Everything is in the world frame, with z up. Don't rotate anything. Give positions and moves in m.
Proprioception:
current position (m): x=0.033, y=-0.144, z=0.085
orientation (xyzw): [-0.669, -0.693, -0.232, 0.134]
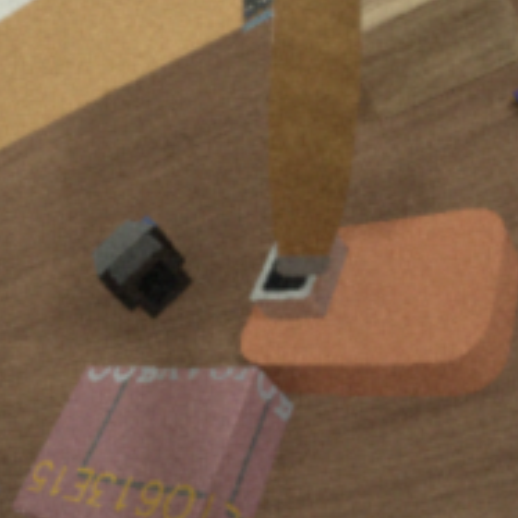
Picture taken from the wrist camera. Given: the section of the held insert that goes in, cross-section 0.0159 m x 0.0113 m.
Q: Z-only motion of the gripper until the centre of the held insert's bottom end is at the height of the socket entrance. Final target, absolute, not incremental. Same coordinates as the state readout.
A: x=0.033, y=-0.144, z=0.079
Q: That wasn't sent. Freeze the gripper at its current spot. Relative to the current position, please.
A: x=0.000, y=0.000, z=0.000
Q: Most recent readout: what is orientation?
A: [-0.669, -0.693, -0.232, 0.134]
